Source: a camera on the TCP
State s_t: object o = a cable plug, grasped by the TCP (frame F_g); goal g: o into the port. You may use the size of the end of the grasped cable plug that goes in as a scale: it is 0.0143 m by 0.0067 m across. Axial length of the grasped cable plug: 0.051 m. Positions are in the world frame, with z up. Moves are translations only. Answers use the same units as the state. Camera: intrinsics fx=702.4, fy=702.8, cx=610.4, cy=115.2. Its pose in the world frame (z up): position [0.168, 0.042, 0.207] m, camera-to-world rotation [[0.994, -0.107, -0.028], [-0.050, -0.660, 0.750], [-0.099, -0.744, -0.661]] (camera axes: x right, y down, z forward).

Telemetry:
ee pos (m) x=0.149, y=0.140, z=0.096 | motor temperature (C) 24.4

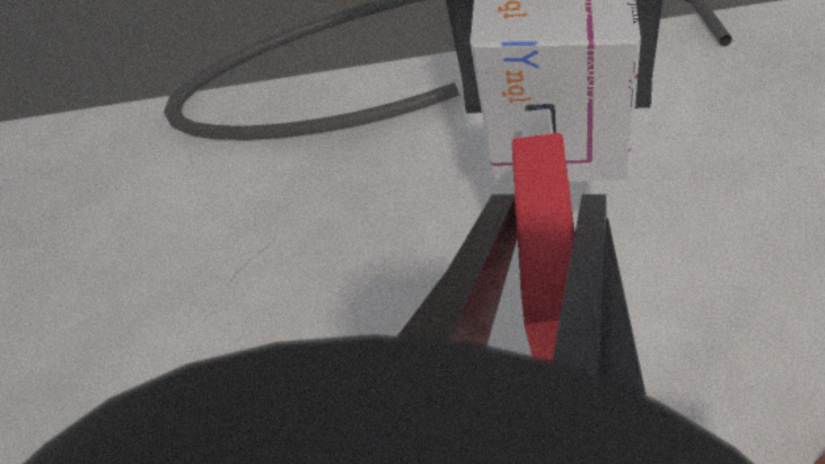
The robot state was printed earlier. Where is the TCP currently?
x=0.149, y=0.140, z=0.096
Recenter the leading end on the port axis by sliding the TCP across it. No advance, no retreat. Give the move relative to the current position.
x=-0.001, y=0.001, z=-0.007
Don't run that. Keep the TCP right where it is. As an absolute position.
x=0.149, y=0.140, z=0.096
